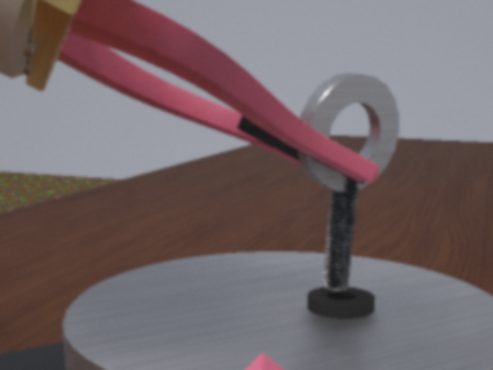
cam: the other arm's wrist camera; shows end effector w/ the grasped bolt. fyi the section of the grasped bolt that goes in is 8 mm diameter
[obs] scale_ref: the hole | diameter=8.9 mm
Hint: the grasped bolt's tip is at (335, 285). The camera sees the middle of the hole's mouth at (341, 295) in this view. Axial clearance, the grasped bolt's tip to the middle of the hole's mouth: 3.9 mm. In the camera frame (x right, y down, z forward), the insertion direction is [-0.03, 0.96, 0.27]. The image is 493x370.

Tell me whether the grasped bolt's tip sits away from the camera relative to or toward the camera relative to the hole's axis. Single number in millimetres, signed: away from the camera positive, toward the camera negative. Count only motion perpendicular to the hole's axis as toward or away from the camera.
-2.8

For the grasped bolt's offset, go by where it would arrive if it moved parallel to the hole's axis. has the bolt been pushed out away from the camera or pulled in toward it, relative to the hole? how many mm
pulled in toward the camera, 2.8 mm

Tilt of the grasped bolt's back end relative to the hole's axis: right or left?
right

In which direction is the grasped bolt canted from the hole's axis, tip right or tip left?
left

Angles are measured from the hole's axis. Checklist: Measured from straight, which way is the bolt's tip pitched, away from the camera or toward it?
The tip is pitched 6° away from the camera.

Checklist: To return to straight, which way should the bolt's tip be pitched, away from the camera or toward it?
The tip should be pitched 6° toward the camera.

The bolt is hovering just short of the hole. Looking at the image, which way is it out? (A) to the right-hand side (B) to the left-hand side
B

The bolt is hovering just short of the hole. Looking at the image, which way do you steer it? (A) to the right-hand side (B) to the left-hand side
A

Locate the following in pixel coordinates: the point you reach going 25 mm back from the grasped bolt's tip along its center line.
(343, 204)

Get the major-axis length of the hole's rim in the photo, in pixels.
29

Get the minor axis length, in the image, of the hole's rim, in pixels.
9

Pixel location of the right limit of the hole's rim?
(356, 296)

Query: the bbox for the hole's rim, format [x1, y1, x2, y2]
[326, 291, 356, 300]

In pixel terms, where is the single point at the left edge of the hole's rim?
(326, 295)

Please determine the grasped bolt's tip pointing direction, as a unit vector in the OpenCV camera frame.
[-0.07, 0.92, 0.38]

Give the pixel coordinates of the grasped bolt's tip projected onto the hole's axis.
(341, 283)

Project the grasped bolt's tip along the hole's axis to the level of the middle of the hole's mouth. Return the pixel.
(334, 298)
